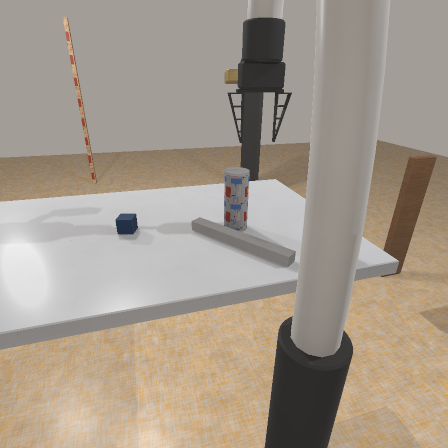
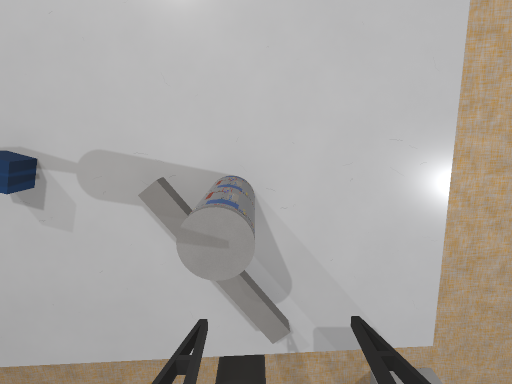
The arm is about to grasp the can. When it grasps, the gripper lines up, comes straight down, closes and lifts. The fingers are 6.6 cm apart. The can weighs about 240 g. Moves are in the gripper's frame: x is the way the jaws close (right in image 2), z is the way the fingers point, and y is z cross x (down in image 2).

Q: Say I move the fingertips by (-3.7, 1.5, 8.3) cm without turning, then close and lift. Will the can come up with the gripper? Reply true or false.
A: false

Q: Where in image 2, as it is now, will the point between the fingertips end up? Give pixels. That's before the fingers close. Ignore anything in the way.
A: (221, 265)

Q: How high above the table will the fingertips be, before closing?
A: 11.1 cm

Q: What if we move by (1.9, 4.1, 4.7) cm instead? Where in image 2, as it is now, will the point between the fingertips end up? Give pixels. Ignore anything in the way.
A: (300, 325)

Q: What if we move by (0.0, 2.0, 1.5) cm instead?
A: (276, 335)

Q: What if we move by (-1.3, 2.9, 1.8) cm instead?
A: (252, 346)

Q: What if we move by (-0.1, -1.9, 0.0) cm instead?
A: (277, 285)

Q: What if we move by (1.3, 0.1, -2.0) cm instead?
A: (318, 359)

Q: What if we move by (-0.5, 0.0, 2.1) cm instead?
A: (266, 295)

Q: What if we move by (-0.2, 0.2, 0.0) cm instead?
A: (274, 326)

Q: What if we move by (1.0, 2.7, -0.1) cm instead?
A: (299, 372)
